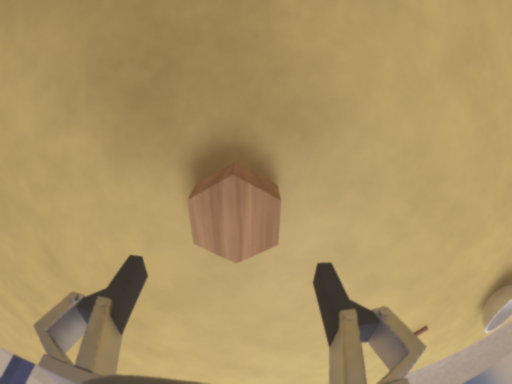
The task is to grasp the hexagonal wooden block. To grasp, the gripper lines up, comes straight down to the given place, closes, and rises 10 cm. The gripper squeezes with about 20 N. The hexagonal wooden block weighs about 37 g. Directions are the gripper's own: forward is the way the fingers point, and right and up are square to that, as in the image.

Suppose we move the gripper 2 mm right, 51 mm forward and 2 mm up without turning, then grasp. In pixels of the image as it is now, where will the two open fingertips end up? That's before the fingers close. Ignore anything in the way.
(174, 214) and (303, 218)

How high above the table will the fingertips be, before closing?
15 mm

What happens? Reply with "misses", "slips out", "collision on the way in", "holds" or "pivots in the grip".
holds

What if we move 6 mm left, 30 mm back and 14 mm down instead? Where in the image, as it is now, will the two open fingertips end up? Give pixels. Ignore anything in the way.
(121, 328) and (307, 341)

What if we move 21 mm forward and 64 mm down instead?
(175, 313) and (293, 317)
